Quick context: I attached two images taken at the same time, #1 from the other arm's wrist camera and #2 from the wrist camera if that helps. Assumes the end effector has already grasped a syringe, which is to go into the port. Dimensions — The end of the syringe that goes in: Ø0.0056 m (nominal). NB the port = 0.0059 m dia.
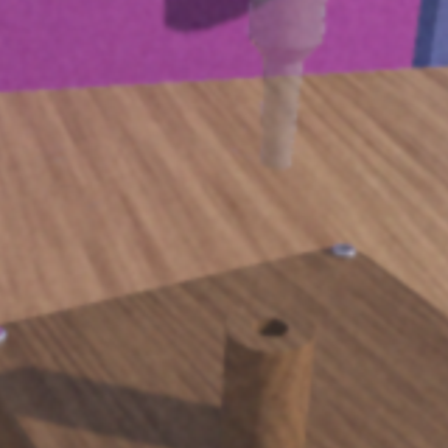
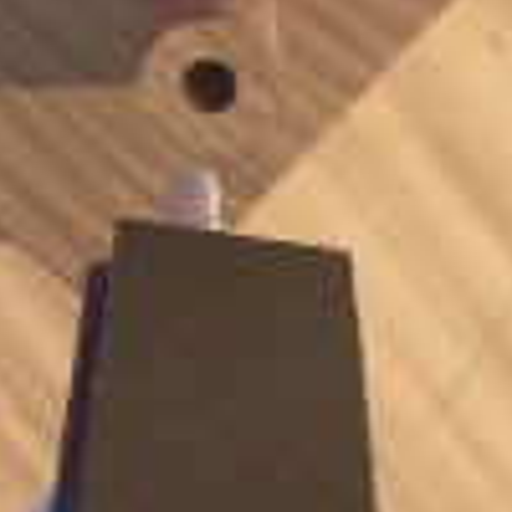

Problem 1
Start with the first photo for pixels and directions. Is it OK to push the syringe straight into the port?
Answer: No. Shift the syringe 1.2 mm right. Then push it straight in.
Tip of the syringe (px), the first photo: (275, 163)
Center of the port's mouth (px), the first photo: (270, 327)
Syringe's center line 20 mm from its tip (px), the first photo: (285, 32)
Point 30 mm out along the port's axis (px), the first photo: (284, 154)
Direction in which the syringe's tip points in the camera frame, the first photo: [-0.06, 0.88, 0.47]
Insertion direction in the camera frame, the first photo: [-0.06, 0.88, 0.47]
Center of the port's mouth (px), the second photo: (209, 86)
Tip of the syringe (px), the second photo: (192, 188)
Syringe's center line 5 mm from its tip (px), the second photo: (191, 208)
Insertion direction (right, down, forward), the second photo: [-0.02, -0.28, 0.96]
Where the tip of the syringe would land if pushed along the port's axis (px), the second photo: (198, 90)
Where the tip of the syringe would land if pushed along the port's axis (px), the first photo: (263, 327)
